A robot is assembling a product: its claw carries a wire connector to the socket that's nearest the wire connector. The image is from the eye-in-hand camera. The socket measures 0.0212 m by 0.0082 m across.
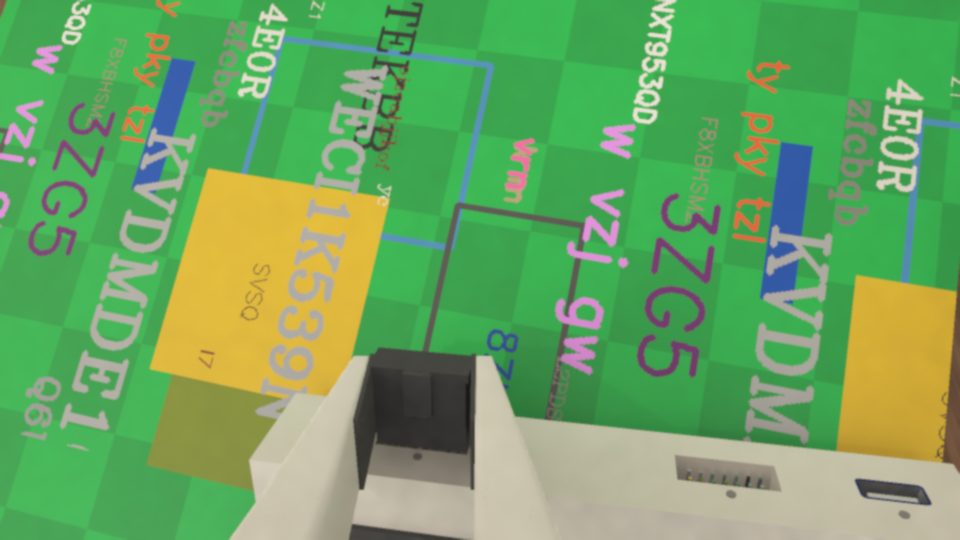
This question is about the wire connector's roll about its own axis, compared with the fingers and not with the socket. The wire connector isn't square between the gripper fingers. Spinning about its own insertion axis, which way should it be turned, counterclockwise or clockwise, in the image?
counterclockwise
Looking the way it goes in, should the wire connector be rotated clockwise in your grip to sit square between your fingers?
No
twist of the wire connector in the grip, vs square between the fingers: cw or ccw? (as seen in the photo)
cw
